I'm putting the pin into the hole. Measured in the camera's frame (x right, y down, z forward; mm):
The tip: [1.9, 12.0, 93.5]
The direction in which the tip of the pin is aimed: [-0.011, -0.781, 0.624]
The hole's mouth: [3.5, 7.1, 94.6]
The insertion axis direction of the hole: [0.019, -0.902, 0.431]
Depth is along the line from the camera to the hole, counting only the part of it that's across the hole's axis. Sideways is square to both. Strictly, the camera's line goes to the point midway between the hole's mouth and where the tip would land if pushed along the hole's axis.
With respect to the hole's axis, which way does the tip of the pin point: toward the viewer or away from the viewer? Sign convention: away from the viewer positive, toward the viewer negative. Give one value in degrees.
13
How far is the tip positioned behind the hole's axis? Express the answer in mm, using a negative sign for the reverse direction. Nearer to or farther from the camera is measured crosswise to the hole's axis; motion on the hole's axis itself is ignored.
1
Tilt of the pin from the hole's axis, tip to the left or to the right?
Left
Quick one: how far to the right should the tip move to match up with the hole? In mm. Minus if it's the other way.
2
